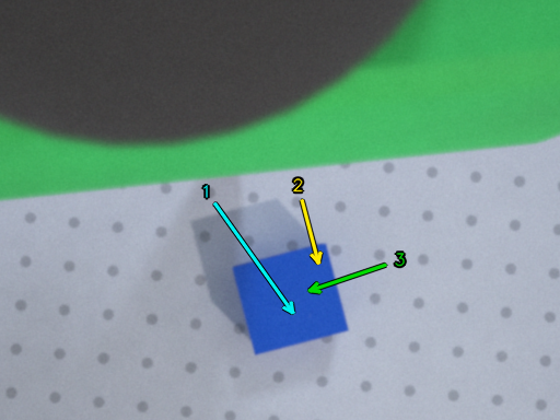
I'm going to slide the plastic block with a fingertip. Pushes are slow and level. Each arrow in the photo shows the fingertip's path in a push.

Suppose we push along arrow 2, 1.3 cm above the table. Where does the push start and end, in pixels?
From (302, 200) to (318, 262)

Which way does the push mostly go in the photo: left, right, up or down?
down

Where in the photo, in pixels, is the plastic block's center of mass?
(288, 296)

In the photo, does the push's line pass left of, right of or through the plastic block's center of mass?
Right of it

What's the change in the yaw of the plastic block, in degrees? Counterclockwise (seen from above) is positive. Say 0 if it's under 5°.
-19
